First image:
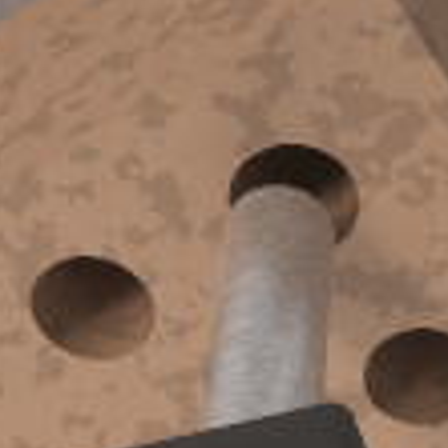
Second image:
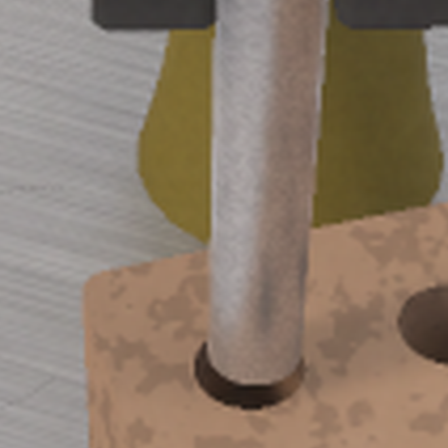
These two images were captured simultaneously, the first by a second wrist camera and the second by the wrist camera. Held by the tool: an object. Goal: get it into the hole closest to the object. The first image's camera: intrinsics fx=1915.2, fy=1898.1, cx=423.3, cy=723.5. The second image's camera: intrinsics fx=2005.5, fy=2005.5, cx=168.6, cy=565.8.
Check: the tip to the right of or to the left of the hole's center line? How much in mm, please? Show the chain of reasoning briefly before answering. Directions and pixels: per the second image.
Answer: Tip at (254, 359), hole at (249, 367)
Gap along the axis ≈ 2.1 mm
Pushed straight in, it lands at (253, 376)
Its miss has a component of 4.4 px to the right
Scale that way ≈ 11.79 px/mm
Offset = 4.4 / 11.79 = 0.4 mm
=> Right, 0.4 mm

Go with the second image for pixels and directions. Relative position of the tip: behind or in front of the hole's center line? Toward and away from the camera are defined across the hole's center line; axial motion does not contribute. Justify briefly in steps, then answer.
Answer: The second image: tip at (254, 359), hole at (249, 367)
The first image: tip at (280, 224), hole at (294, 202)
Let g be the gap along the axis, d the offset away from the second image's camera, and s the offset to the right in the second image
s ≈ 0.4 mm
In the second image it looks 0.7 mm out along the axis: 0.67 g + 0.74 d = 0.7
In the first image it looks -0.8 mm across the axis (right is positive): 0.94 d + 0.33 s = -0.8
Solving: g = 2.1 mm, d = -1.0 mm
=> In front
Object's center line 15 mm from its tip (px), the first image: (268, 348)
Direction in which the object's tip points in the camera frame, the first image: [0.00, -0.73, 0.68]
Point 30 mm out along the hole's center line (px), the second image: (262, 90)
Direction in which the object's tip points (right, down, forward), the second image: [0.00, 0.59, 0.80]
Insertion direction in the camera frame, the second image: [0.00, 0.59, 0.80]
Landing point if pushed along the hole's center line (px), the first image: (282, 209)

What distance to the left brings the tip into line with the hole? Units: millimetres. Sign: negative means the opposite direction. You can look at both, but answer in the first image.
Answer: -0.8
